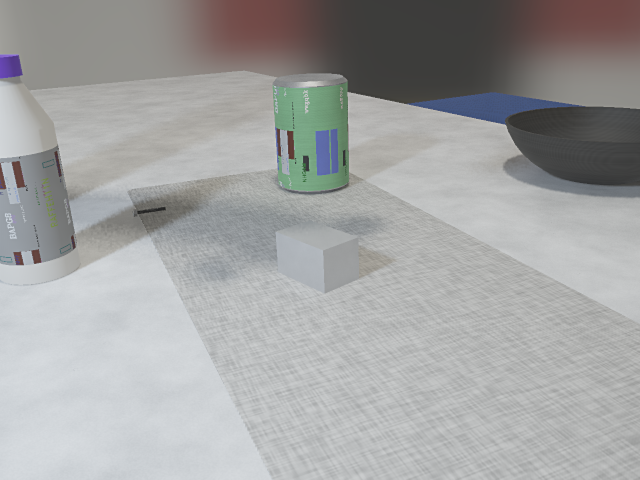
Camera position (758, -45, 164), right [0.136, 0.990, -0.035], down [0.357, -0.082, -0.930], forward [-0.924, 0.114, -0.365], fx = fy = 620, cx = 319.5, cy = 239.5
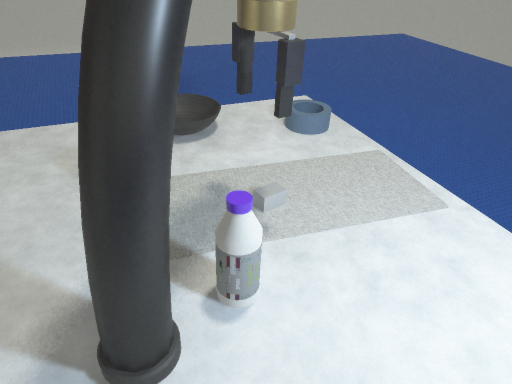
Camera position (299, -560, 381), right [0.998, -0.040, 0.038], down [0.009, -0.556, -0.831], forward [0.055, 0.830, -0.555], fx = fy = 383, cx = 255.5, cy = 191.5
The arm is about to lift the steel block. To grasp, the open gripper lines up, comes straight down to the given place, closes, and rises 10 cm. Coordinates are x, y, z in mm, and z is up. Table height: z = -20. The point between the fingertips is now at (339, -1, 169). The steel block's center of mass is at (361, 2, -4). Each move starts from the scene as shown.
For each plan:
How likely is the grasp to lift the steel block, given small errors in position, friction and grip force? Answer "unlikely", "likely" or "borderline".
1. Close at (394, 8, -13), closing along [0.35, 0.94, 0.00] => unlikely
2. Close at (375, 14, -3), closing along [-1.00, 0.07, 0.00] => borderline
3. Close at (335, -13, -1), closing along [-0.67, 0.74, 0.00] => likely
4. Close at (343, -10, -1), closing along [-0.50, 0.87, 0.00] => likely
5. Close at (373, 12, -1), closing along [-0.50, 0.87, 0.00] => likely
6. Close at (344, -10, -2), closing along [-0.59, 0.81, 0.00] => likely
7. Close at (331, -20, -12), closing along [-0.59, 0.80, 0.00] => unlikely
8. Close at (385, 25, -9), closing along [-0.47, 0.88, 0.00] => unlikely
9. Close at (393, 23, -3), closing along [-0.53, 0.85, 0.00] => unlikely
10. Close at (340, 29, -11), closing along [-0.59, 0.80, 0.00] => unlikely
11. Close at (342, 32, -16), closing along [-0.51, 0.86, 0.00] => unlikely
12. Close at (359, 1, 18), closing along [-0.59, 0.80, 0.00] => unlikely
